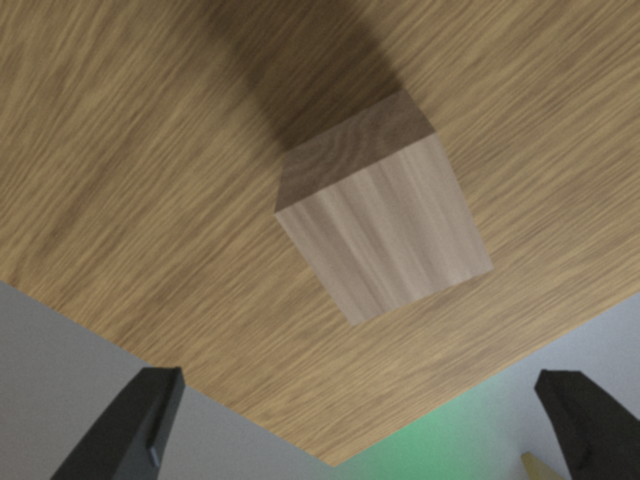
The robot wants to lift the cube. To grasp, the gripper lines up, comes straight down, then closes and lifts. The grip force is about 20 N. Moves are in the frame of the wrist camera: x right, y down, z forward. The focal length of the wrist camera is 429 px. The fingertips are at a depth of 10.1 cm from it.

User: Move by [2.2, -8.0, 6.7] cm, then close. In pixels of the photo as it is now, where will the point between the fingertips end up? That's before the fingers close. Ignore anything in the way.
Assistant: [399, 118]

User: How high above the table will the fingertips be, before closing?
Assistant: 3.2 cm

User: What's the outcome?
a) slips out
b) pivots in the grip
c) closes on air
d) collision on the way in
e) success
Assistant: a
